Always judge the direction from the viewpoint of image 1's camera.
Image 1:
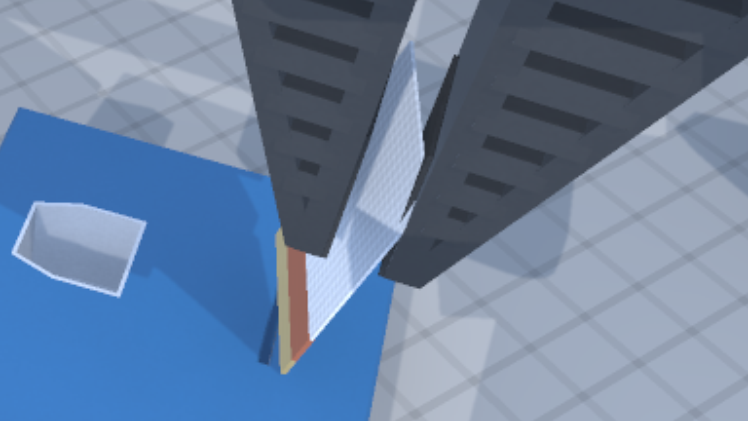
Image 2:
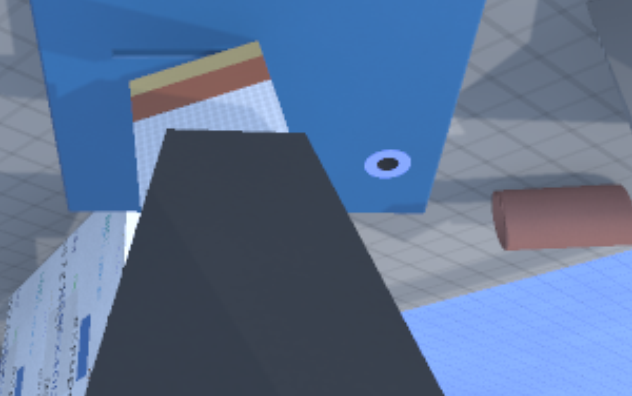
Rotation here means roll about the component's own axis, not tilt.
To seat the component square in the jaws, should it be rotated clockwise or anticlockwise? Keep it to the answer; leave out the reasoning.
clockwise
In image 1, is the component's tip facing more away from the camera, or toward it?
away
